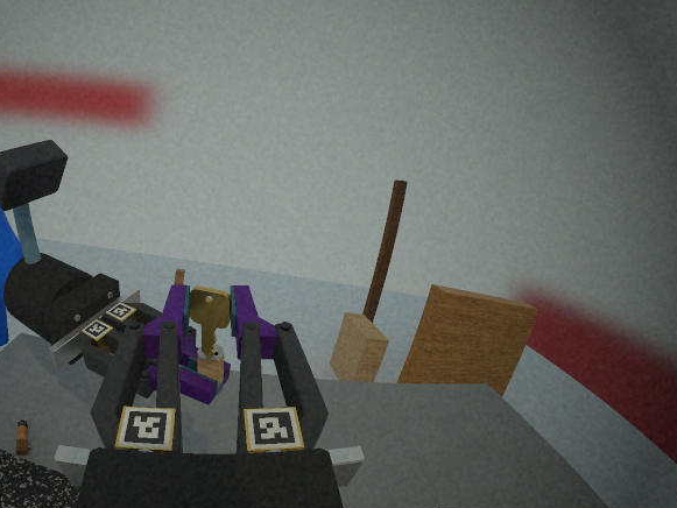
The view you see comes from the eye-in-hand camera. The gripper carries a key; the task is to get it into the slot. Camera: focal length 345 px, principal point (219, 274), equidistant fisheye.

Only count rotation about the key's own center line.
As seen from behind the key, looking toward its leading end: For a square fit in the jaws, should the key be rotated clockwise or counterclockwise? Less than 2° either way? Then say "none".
counterclockwise
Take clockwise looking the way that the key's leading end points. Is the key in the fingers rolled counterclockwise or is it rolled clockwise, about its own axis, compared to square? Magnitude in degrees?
clockwise, 19°
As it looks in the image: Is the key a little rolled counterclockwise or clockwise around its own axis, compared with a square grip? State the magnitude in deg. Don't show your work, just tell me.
clockwise, 19°
